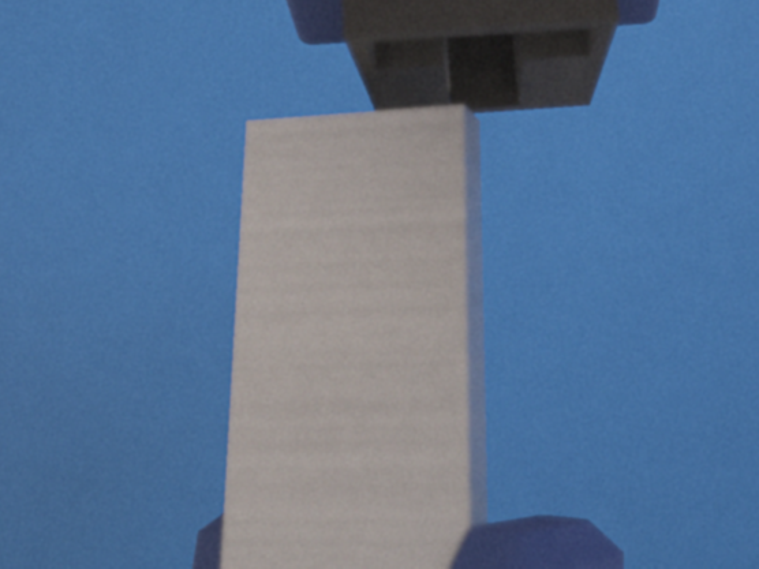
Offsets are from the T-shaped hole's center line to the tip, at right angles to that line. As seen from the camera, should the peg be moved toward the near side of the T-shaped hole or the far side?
near
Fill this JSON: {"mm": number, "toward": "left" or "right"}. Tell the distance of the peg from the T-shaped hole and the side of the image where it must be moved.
{"mm": 7.9, "toward": "right"}
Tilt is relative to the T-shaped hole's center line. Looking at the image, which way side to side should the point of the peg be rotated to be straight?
Left
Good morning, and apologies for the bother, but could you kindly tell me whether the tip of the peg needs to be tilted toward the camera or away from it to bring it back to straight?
Away
